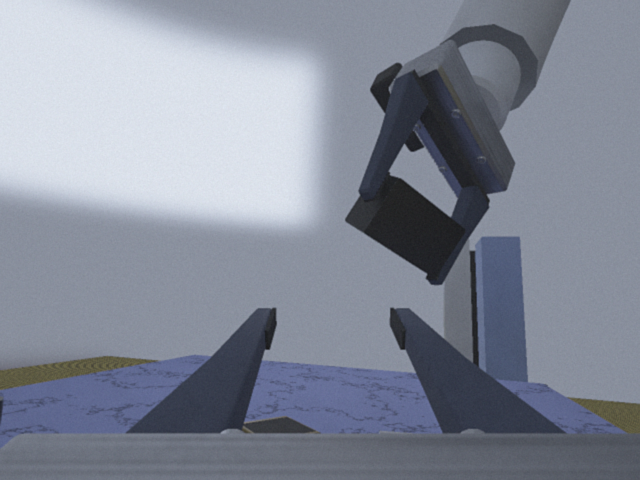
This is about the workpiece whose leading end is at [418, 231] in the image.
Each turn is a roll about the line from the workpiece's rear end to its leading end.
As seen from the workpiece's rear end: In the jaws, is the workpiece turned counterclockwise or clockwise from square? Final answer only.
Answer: clockwise
